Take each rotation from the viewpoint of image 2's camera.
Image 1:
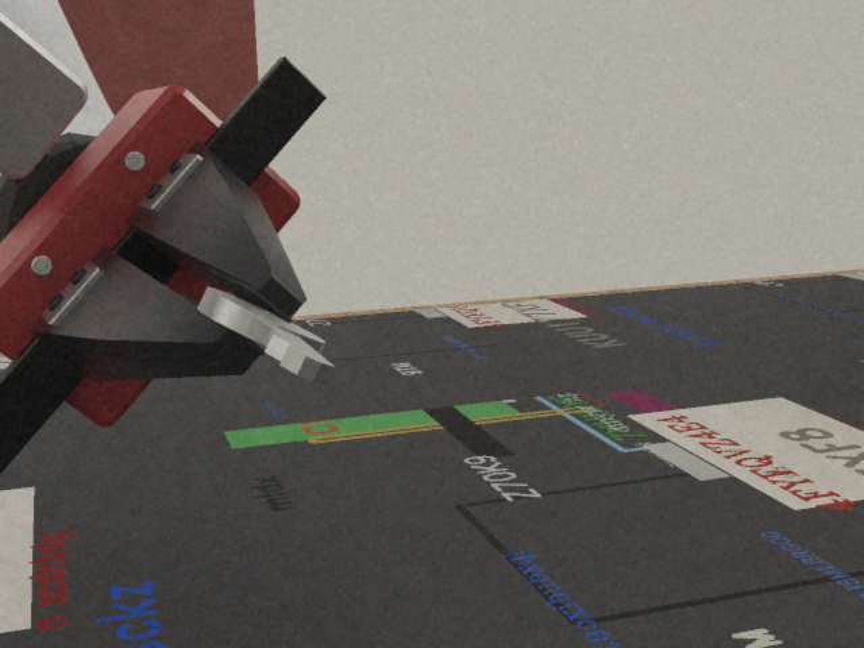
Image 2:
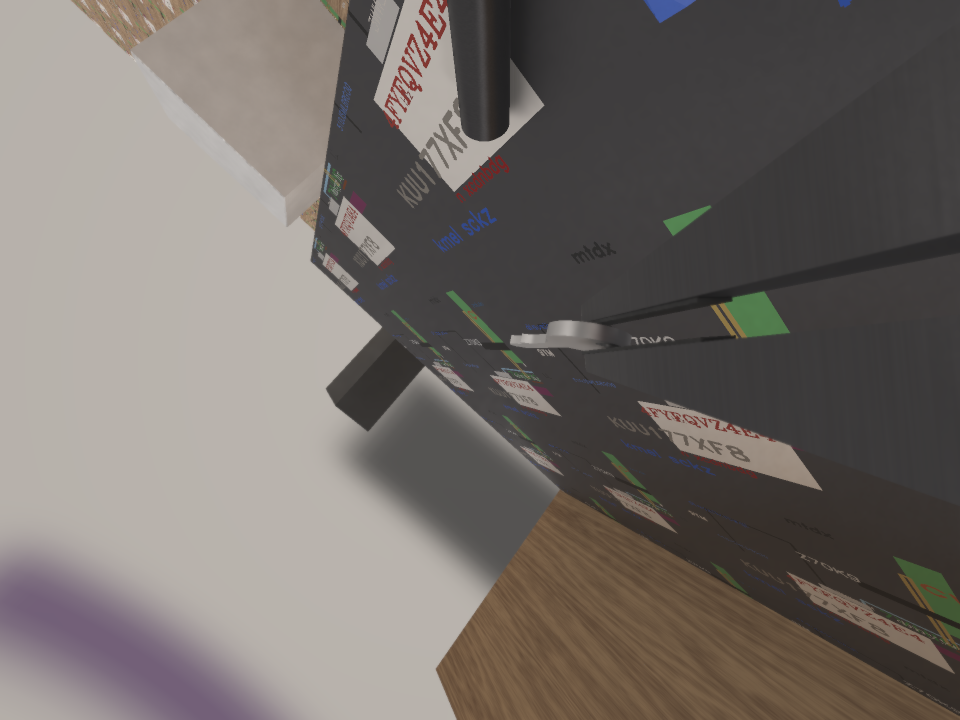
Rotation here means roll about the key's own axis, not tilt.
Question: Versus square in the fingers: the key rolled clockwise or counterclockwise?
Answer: clockwise

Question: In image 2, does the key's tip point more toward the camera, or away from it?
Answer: away

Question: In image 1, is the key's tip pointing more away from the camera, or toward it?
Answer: toward

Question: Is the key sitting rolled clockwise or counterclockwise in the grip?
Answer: clockwise
